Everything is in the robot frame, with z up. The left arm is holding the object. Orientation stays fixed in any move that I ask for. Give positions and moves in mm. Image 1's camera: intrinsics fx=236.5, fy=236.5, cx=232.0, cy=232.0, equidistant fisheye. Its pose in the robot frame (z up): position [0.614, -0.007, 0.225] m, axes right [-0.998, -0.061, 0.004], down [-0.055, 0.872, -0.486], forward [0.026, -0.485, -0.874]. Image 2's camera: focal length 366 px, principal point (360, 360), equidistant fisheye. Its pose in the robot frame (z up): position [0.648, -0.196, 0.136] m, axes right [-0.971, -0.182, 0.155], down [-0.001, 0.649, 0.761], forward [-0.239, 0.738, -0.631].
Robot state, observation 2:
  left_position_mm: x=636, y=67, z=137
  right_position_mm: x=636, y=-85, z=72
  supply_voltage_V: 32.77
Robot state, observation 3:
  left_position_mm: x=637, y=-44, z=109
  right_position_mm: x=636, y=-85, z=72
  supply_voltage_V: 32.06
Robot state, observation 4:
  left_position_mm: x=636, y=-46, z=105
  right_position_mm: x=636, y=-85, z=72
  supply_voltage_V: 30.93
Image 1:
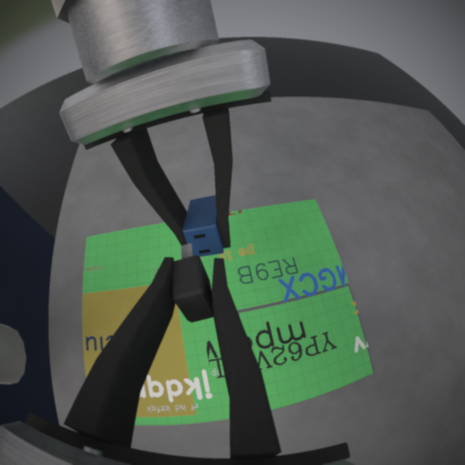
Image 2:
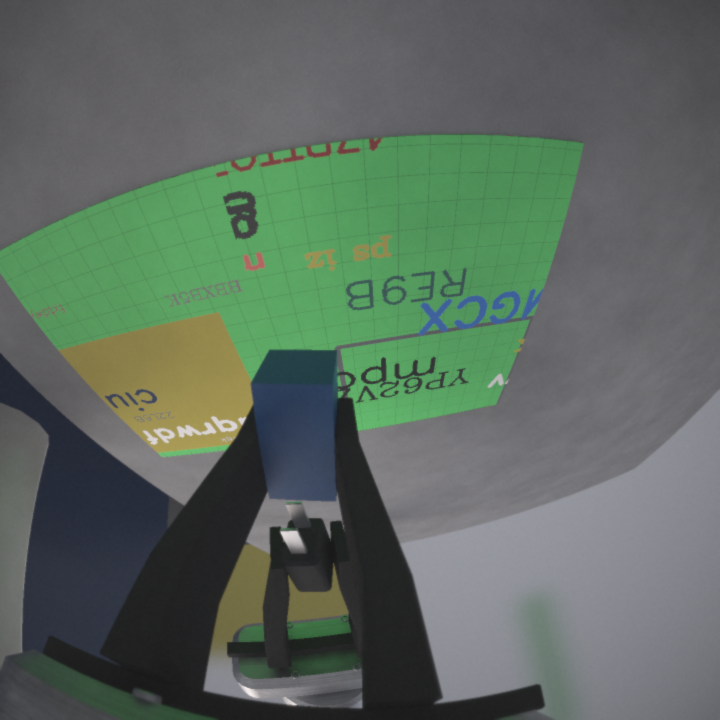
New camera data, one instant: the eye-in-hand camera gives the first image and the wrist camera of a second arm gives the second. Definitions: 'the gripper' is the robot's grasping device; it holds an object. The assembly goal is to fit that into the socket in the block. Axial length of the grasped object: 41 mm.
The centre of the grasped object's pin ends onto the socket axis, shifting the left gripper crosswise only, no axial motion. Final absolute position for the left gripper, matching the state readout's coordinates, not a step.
x=630, y=-45, z=101
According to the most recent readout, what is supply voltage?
30.93 V
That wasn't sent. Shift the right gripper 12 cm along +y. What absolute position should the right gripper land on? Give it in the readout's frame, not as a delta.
x=636, y=35, z=72
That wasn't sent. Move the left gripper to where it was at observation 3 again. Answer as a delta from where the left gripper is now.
x=1, y=2, z=4
